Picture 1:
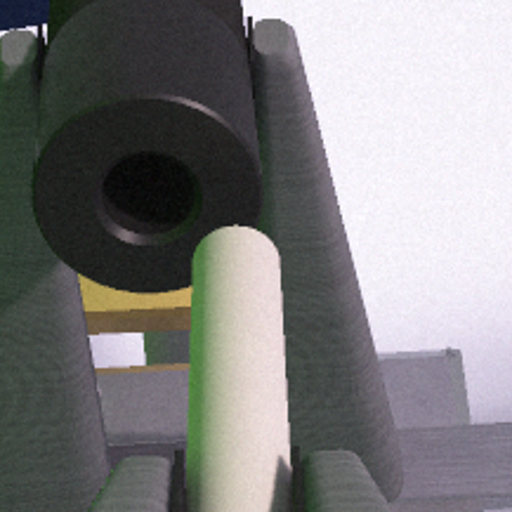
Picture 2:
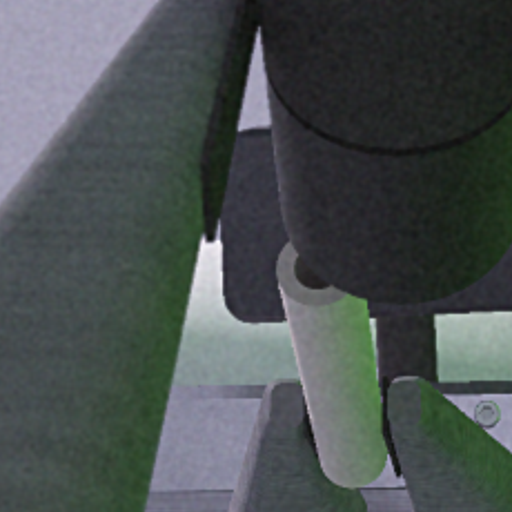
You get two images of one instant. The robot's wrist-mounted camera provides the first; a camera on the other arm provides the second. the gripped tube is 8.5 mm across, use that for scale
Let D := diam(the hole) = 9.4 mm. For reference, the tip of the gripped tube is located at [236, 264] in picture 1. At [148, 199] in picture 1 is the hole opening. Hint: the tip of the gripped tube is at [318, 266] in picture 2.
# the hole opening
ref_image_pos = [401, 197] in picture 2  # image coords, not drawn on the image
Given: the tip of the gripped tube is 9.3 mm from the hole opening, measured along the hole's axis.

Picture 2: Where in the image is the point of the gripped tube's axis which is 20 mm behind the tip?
[334, 351]
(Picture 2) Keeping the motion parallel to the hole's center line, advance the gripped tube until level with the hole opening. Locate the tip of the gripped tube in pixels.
[314, 217]
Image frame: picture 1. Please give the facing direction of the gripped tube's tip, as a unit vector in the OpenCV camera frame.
[-0.03, -0.56, 0.83]
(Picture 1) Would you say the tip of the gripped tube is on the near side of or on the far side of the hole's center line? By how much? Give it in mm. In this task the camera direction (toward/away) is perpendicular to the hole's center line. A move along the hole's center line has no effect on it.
far side, 2.2 mm
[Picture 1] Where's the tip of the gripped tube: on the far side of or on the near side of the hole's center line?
far side
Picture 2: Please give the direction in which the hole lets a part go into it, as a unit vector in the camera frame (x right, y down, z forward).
[0.00, -0.68, -0.73]
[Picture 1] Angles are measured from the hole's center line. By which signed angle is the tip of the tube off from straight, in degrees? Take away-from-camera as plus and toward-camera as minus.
+3°
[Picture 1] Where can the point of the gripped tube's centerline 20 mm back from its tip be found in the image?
[237, 378]
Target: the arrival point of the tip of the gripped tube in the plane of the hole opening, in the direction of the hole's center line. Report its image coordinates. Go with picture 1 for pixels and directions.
[232, 214]
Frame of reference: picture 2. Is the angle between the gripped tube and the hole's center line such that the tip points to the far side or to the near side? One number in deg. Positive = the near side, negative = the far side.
3
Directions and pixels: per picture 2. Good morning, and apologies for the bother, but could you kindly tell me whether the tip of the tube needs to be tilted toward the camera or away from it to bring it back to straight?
Away
